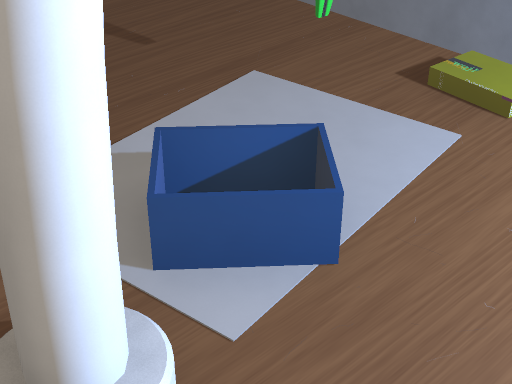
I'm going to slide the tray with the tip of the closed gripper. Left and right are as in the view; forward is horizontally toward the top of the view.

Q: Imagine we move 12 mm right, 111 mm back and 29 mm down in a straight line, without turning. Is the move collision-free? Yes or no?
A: Yes
